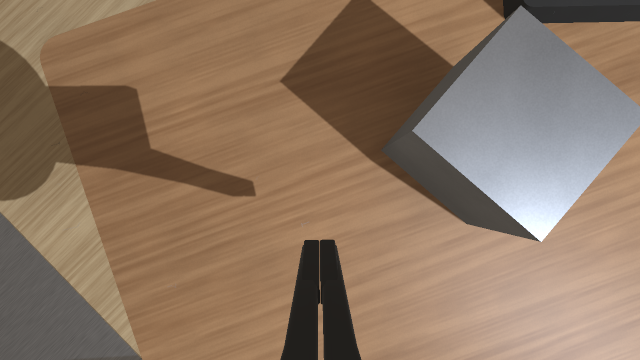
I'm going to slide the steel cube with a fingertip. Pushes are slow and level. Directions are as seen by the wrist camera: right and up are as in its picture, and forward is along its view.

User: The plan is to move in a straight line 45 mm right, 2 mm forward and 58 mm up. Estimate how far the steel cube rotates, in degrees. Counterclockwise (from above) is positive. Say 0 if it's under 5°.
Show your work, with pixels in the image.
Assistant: The push goes from (319, 247) to (426, 106).
In the image, it goes mostly up.
The center of mass is at (488, 135). Projected to the push's height, it's at (505, 130).
The push's line passes left of the center of mass.
Pushing up, left of the center of mass, turns it clockwise.
Answer: -21
